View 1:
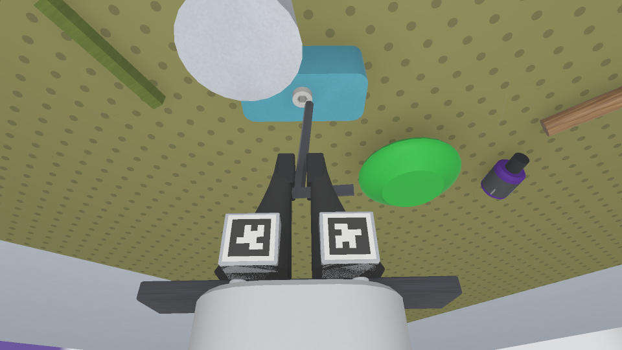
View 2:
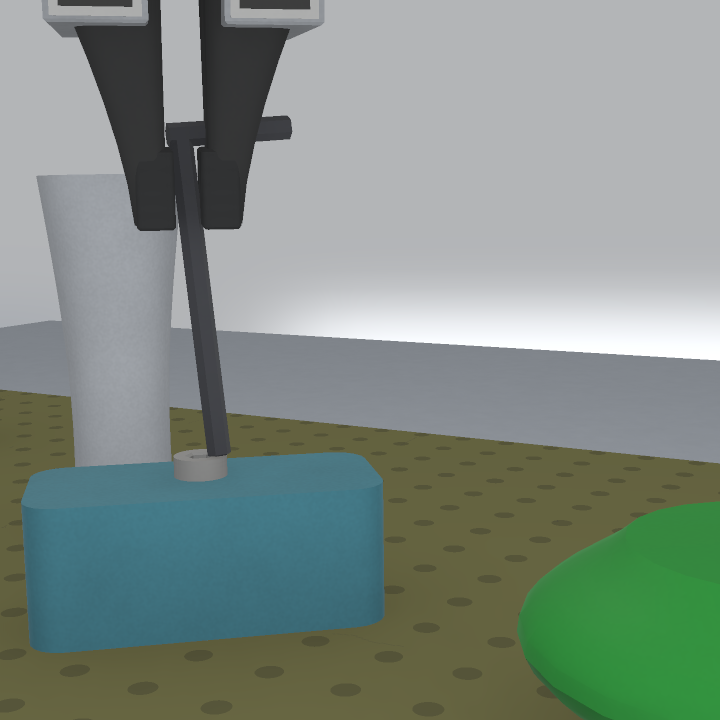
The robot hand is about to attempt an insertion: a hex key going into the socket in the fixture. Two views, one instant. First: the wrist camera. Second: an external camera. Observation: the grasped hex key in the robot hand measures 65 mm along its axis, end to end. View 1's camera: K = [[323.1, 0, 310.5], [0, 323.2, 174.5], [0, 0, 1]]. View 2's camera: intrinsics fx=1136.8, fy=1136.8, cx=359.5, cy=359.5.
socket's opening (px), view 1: [302, 99]
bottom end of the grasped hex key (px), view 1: [309, 103]
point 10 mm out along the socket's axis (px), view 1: [302, 112]
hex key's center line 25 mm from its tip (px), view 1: [305, 133]
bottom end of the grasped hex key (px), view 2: [219, 454]
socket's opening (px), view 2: [200, 455]
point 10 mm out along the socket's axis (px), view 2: [198, 405]
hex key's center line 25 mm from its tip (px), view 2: [203, 328]
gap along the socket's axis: 0.4 mm
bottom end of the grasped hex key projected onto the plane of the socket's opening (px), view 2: [219, 456]
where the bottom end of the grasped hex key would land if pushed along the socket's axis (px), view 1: [309, 103]
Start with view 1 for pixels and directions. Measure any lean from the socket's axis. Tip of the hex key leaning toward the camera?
No
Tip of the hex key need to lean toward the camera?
Yes
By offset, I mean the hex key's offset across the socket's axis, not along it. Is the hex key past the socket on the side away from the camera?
Yes
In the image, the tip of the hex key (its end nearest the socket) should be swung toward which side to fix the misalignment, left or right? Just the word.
left
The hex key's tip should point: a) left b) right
a
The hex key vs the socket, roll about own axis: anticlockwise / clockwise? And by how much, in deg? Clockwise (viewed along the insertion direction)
Unclear from this view: somewhere between 12° clockwise and 21° anticlockwise. I'd look again from closer, or from another side.
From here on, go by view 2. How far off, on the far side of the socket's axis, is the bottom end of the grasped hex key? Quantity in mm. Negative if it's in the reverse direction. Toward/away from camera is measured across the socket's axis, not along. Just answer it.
-2.2
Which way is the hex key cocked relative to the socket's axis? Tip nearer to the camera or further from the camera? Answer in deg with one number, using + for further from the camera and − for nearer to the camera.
-4
